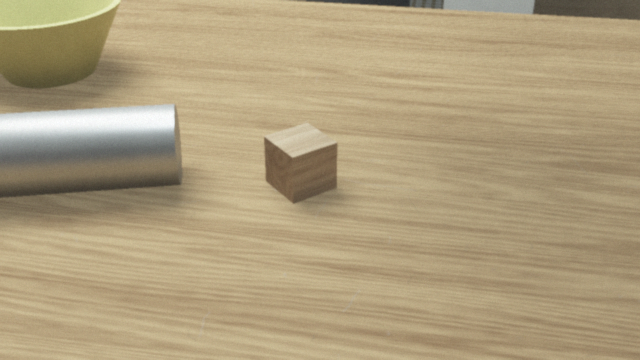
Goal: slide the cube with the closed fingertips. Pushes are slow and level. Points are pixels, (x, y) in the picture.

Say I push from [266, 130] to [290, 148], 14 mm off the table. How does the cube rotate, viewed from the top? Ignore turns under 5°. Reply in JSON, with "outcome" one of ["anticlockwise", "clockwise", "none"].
{"outcome": "none"}
